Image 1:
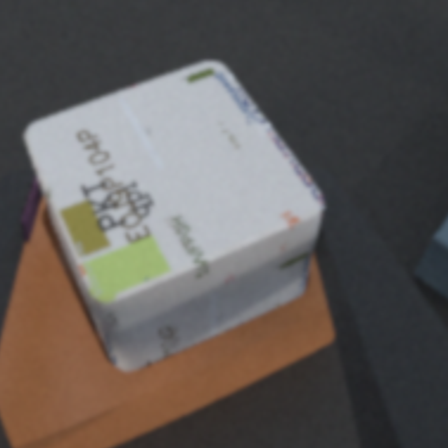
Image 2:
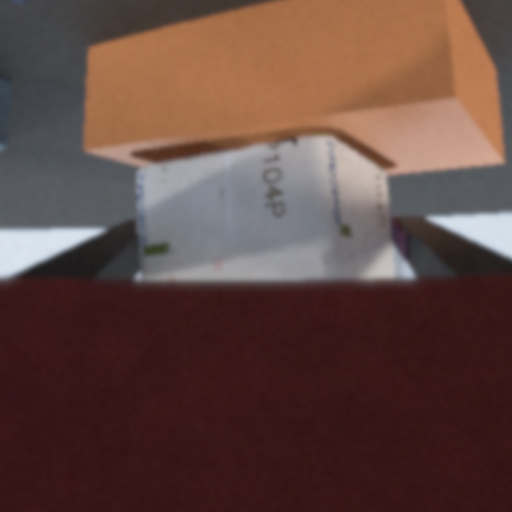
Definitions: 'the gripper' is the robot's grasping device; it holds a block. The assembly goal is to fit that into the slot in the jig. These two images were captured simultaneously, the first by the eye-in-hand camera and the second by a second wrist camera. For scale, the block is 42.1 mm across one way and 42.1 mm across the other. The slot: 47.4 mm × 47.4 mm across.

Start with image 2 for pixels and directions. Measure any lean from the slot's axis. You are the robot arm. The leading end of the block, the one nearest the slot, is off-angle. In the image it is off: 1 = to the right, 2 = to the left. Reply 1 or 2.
2
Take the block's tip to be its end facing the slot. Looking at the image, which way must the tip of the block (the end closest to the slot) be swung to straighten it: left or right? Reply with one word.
right
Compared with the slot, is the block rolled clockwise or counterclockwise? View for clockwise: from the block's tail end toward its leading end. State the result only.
Clockwise
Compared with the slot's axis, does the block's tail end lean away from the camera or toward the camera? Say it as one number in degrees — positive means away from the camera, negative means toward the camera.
-1.7
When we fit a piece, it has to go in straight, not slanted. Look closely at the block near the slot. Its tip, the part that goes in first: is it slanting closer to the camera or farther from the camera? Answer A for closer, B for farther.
B
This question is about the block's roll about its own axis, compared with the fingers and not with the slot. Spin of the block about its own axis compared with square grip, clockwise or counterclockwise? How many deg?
Counterclockwise, 24.2°
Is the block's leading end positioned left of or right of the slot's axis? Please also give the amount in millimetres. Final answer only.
Left, 0.6 mm
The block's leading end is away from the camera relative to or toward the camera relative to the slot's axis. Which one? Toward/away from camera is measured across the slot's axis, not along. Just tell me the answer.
Toward
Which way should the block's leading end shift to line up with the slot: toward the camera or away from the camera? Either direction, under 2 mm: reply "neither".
Away
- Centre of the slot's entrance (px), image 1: [171, 245]
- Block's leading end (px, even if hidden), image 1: [174, 253]
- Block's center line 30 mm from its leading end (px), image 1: [165, 164]
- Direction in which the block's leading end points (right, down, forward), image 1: [0.06, 0.64, 0.77]
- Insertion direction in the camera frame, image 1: [0.00, 0.66, 0.75]
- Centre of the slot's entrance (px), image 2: [270, 160]
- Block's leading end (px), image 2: [268, 169]
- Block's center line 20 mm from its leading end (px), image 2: [274, 262]
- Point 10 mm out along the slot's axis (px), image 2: [271, 206]
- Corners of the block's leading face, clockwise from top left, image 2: [134, 167], [324, 131], [385, 170], [228, 195]
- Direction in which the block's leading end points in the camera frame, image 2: [-0.05, -0.97, 0.22]
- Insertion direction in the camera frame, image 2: [0.01, -0.98, 0.19]
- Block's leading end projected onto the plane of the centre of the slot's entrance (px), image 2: [267, 157]
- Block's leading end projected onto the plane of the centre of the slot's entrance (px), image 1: [174, 260]
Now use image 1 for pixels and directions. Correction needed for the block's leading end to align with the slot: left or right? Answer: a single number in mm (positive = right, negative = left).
-0.6
